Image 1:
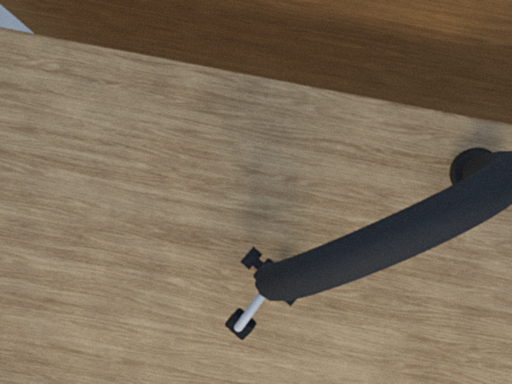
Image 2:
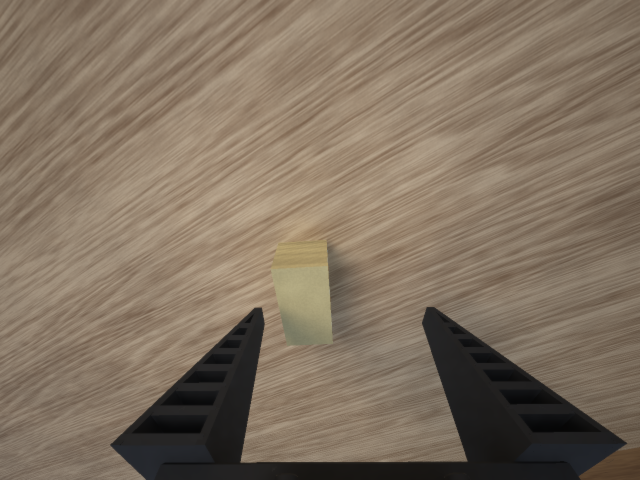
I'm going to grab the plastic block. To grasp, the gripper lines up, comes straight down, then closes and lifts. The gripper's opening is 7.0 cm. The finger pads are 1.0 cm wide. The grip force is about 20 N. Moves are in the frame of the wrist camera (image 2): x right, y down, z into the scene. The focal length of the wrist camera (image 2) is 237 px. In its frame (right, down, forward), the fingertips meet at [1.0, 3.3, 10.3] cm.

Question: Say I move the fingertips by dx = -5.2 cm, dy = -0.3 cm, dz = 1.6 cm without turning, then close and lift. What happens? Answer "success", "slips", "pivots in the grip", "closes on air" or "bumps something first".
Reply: bumps something first

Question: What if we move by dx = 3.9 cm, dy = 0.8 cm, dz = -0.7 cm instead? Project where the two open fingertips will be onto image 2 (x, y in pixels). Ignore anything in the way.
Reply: [355, 340] and [528, 339]
